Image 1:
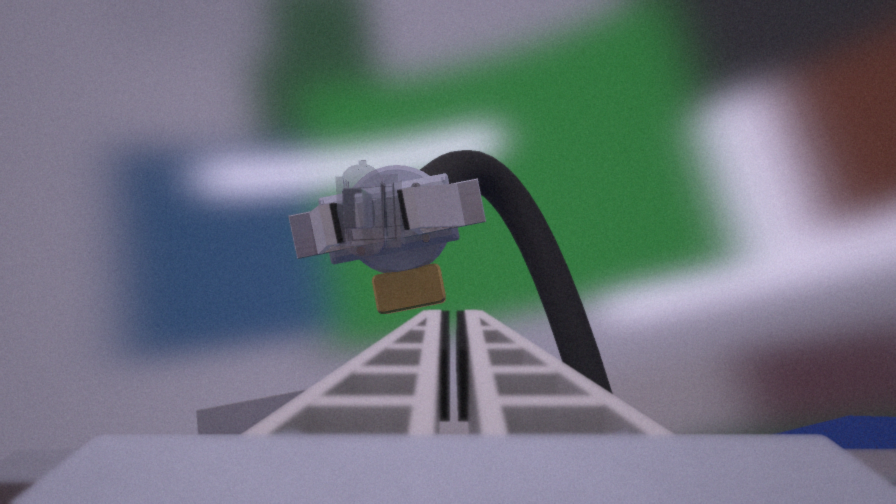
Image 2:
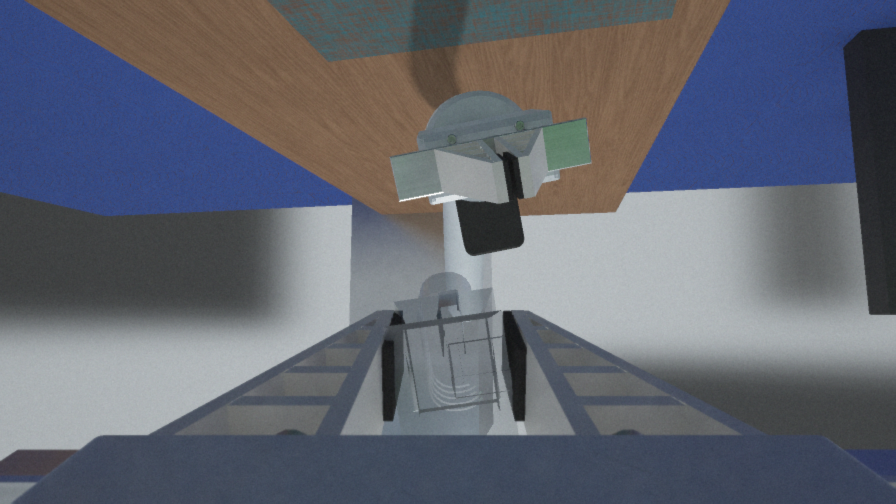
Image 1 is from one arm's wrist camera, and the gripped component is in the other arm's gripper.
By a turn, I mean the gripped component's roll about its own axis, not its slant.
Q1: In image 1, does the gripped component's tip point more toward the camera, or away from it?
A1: Toward

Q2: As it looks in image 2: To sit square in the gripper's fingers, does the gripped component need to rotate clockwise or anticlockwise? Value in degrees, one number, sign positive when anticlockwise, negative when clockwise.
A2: -8

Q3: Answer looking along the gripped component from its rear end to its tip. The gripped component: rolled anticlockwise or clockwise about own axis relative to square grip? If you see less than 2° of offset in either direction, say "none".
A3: Anticlockwise

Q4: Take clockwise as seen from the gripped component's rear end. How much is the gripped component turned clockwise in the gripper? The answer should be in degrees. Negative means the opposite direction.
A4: -8

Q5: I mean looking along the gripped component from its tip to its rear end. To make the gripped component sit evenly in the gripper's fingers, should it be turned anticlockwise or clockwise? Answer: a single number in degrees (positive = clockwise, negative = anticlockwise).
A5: -8
